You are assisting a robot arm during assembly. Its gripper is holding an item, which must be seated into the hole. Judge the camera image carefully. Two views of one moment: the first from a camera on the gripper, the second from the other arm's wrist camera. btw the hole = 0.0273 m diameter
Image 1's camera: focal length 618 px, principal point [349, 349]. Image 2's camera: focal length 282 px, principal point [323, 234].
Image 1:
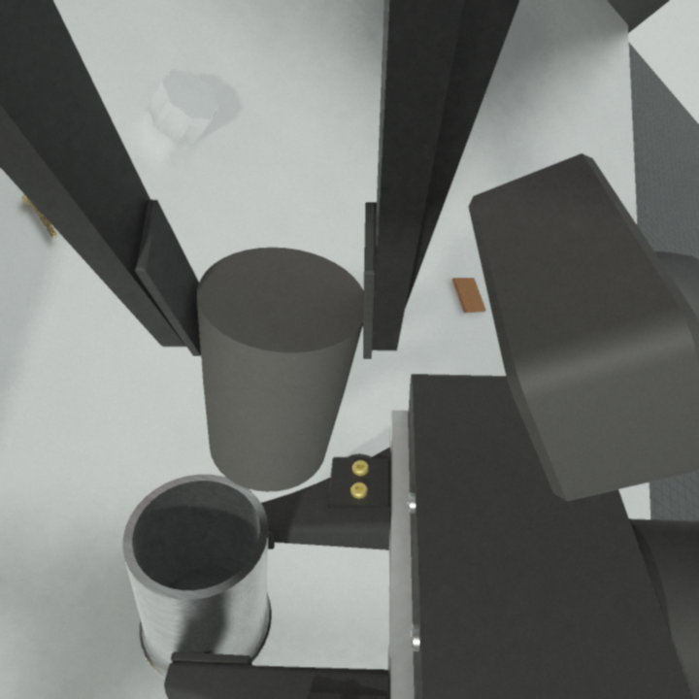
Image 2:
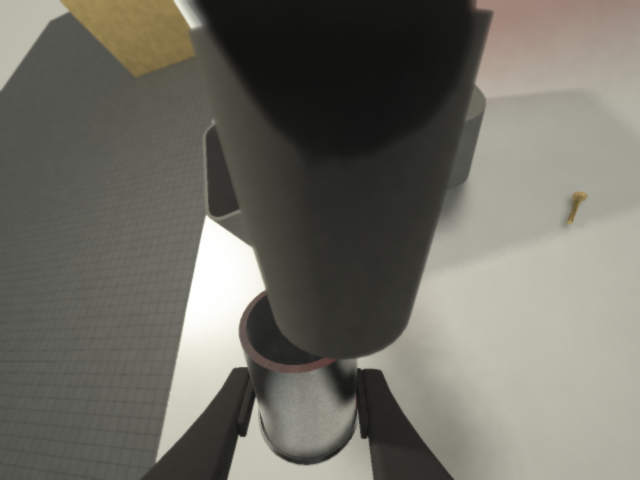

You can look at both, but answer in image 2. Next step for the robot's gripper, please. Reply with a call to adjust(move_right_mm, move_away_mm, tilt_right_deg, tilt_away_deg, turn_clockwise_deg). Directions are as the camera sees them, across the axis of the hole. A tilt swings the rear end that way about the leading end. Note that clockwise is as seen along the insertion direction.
adjust(-9.1, 14.7, 1, 3, 0)
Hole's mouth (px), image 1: [197, 531]
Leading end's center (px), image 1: [268, 442]
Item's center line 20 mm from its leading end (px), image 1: [275, 376]
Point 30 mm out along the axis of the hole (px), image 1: [187, 443]
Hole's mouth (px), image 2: [299, 317]
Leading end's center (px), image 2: [340, 296]
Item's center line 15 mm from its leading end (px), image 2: [339, 226]
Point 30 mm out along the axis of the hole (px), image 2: [287, 215]
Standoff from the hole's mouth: 20.5 mm
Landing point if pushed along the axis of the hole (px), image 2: [341, 365]
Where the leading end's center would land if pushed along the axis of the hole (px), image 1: [267, 499]
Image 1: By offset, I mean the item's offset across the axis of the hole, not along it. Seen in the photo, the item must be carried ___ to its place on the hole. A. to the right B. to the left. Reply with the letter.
B
